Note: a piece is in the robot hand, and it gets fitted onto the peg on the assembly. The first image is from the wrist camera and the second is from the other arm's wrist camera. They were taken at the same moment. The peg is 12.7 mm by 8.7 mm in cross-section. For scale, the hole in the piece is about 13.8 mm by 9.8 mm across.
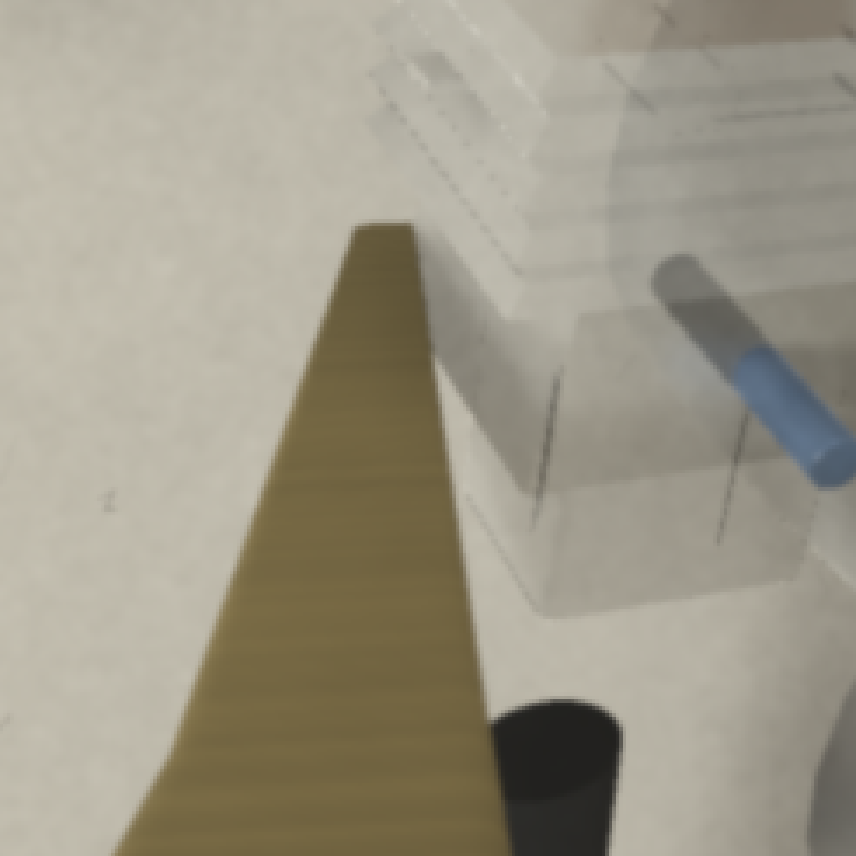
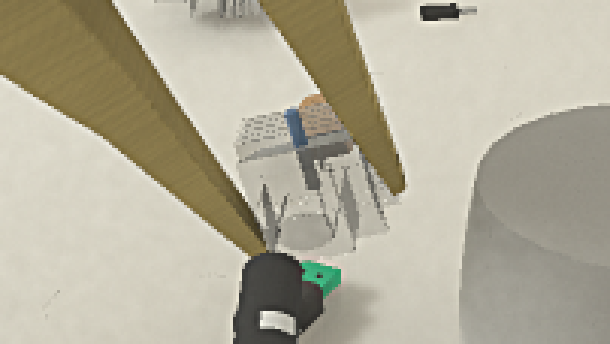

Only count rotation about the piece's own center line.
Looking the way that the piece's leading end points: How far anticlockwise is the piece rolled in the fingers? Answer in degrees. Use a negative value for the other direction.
15.5
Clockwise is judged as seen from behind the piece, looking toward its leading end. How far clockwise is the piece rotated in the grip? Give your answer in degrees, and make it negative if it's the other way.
-15.5
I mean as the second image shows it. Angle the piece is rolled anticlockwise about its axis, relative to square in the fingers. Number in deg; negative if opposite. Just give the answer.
-15.5
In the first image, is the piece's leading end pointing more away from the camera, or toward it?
Away
